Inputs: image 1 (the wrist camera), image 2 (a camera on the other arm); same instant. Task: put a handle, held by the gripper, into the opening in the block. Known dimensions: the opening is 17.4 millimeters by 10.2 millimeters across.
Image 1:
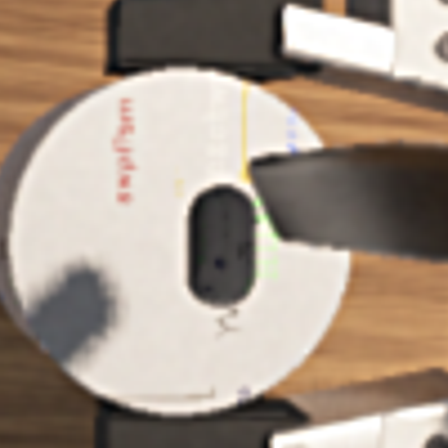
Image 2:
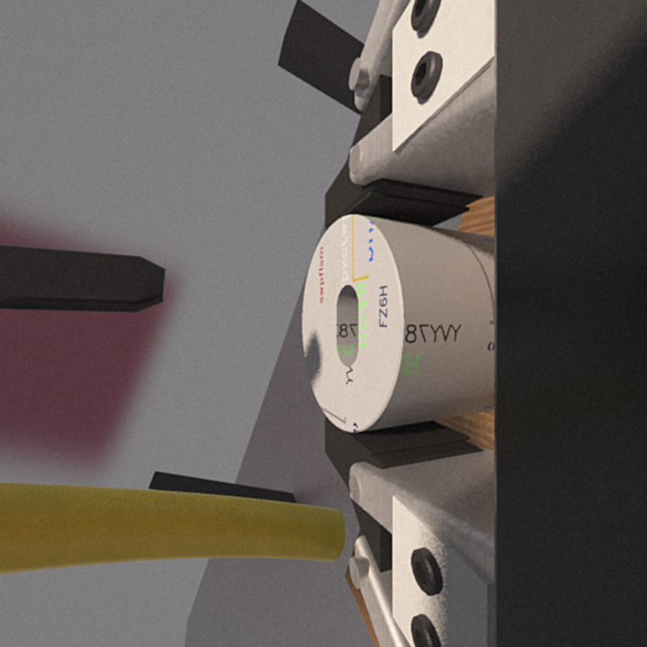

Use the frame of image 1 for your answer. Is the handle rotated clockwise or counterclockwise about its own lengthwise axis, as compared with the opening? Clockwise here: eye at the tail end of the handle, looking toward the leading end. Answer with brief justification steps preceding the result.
Across its leading end, its midline runs from [255, 173] to [278, 223]
Matched to the opening, that would run from [267, 170] to [266, 226]
So it's rolled about 26° counterclockwise
Answer: Counterclockwise
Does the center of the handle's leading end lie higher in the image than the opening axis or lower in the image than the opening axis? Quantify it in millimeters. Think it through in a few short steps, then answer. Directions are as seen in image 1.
Leading end at [267, 198], opening at [222, 246]
Gap along the axis ≈ 34.8 mm
Pushed straight in, it lands at [203, 193]
Its miss has a component of 53.3 px toward the top of the picture
Scale that way ≈ 7.26 px/mm
Offset = 53.3 / 7.26 = 7.3 mm
Answer: Higher, 7.3 mm
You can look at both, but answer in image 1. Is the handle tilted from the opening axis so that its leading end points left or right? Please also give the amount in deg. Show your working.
Leading end at [267, 198]
50 mm back along its center line: [395, 201]
If it were straight, that would be at [412, 210]
The difference has a component of 17.3 px left
At about 10.89 px/mm, that's 17.3 / 10.89 = 1.6 mm
Its tail end leans asin(1.6 / 50) = 2° that way, so its leading end points right
Answer: Right, 2°
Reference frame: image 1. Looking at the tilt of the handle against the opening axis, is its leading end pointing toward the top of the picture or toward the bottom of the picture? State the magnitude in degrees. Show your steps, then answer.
Leading end at [267, 198]
50 mm back along its center line: [395, 201]
If it were straight, that would be at [412, 210]
The difference has a component of 9.1 px toward the top of the picture
At about 11.55 px/mm, that's 9.1 / 11.55 = 0.8 mm
Its tail end leans asin(0.8 / 50) = 1° that way, so its leading end points toward the bottom of the picture
Answer: Down, 1°
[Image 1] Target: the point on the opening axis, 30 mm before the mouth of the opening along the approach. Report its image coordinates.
[278, 258]
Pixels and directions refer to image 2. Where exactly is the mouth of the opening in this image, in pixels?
[346, 325]
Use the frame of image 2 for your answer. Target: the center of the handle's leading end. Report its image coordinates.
[164, 285]
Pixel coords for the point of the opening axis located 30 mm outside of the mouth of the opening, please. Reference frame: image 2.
[194, 326]
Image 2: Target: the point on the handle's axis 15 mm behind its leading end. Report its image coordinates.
[59, 279]
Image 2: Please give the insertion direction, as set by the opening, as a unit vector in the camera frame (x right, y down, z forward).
[0.92, 0.00, 0.40]
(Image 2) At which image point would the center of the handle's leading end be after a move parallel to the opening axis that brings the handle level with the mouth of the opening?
[340, 292]
